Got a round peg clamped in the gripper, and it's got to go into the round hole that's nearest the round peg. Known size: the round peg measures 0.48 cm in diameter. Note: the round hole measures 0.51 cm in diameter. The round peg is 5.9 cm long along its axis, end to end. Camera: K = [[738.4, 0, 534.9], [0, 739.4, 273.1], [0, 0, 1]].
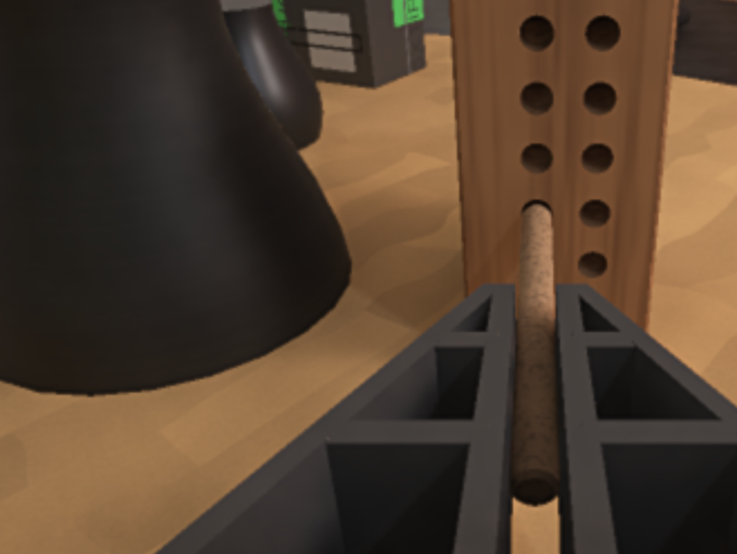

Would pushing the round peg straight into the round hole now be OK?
Yes. It's lined up and straight, so slide it straight in.
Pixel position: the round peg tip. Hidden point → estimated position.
(536, 217)
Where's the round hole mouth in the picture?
(536, 213)
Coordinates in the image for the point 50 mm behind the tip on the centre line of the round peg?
(535, 425)
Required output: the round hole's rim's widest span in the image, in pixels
31 px
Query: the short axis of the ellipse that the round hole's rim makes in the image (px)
28 px
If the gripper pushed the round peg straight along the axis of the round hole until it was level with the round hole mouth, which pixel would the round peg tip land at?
(536, 213)
